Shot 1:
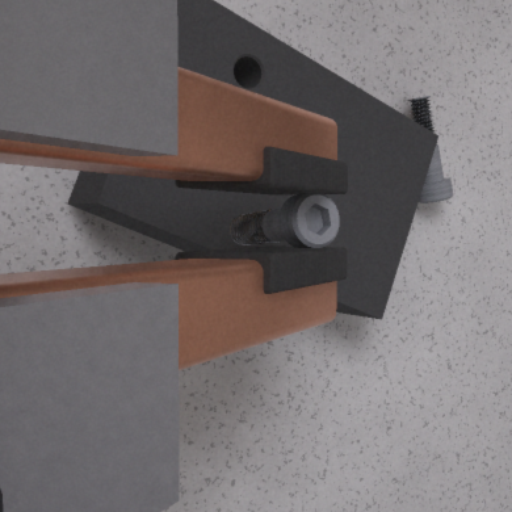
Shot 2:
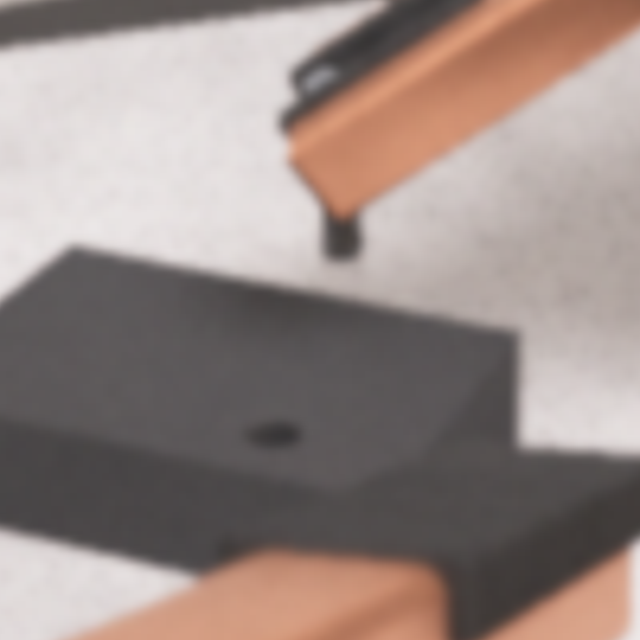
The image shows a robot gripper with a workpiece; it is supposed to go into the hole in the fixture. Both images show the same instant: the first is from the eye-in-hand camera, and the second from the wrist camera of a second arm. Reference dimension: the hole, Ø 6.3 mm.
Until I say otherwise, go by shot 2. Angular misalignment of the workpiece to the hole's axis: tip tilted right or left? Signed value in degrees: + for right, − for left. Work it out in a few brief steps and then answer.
Tip at x=341, y=253
10 mm back along its center line: x=340, y=189
If it were straight, that would be at x=340, y=186
The difference has a component of 0.2 px left
At about 7.6 px/mm, that's 0.2 / 7.6 = 0.0 mm
Its tail end leans asin(0.0 / 10) = 0° that way
So: 0

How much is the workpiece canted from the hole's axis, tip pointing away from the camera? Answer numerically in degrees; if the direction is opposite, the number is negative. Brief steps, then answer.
If it were straight, the workpiece would be seen about 63° from end-on
It's seen about 59° from end-on
Its tail end leans 63 - 59 = 4° towards the camera, so its tip points away from the camera
So: 4

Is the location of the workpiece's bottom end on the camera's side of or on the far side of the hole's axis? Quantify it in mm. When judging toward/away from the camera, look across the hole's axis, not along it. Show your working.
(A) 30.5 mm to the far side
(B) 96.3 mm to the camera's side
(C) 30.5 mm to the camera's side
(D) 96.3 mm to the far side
Shot 2: tip at x=341, y=253, hole at x=274, y=432
Shot 1: tip at x=243, y=230, hole at x=249, y=72
Let g be the gap along the axis, d the offset away from shot 2's camera, and s the offset to the right in shot 2
s ≈ 9.1 mm
In shot 2 it looks 23.5 mm out along the axis: 0.85 g + 0.52 d - 0.01 s = 23.5
In shot 1 it looks 27.4 mm across the axis (down is positive): 0.97 d - 0.24 s = 27.4
Solving: g = 9.1 mm, d = 30.5 mm
So: A

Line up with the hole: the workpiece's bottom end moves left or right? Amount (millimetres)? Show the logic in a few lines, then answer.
Tip at x=341, y=253, hole at x=274, y=432
Gap along the axis ≈ 9.1 mm
Pushed straight in, it lands at x=342, y=312
Its miss has a component of 71.0 px right
Scale that way ≈ 7.78 px/mm
Offset = 71.0 / 7.78 = 9.1 mm
So: Left, 9.1 mm

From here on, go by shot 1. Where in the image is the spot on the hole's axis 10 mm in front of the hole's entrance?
x=274, y=65

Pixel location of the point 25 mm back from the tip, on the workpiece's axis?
x=315, y=219

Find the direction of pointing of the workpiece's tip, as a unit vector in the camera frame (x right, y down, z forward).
[-0.58, 0.04, 0.82]

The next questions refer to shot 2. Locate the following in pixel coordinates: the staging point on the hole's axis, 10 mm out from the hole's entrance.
x=271, y=361

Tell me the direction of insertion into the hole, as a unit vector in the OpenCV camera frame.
[-0.05, 0.91, 0.41]

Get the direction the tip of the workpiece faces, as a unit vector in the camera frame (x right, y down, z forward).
[-0.06, 0.87, 0.48]

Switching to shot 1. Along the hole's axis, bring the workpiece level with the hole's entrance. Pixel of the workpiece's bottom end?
x=221, y=229
